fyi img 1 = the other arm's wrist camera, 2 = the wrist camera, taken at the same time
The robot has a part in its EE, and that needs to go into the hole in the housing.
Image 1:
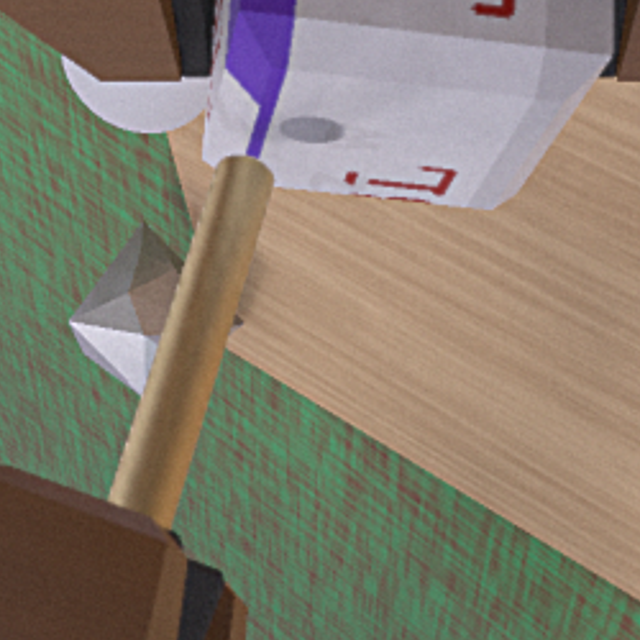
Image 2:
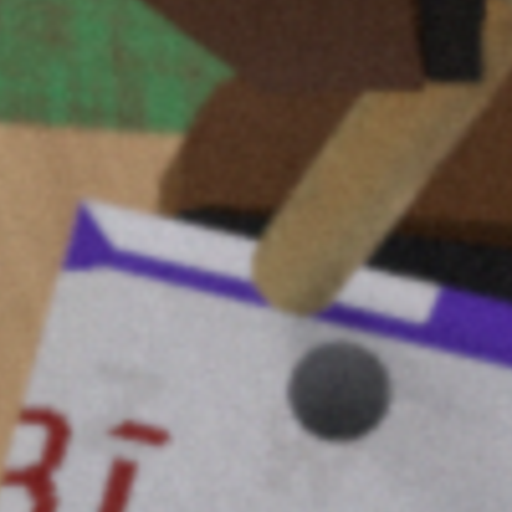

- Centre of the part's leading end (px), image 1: (246, 170)
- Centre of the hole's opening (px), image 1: (312, 130)
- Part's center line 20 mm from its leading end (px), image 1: (169, 416)
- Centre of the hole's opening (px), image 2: (339, 391)
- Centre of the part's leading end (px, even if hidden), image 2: (293, 276)
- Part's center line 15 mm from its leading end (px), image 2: (403, 125)
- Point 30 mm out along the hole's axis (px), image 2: (309, 172)
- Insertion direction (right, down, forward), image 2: [-0.04, 0.18, 0.98]
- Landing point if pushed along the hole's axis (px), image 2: (295, 290)
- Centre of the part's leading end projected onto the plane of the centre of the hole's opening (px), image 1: (248, 140)
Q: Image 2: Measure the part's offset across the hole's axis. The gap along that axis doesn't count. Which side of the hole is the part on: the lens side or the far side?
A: the far side
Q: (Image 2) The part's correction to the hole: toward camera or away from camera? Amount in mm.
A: Toward camera, 4.7 mm.
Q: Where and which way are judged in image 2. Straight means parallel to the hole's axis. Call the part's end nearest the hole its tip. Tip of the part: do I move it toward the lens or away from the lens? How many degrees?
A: Away from the lens, 5°
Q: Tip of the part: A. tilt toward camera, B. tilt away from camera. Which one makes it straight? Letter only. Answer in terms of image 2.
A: B
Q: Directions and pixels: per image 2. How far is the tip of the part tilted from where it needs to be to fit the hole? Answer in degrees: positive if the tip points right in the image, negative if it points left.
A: -20°
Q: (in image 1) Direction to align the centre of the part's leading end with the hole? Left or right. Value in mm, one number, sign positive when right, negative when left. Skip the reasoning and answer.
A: 4.2
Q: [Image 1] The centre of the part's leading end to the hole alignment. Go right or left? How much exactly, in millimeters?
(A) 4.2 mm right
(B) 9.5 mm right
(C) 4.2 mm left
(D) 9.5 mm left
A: A
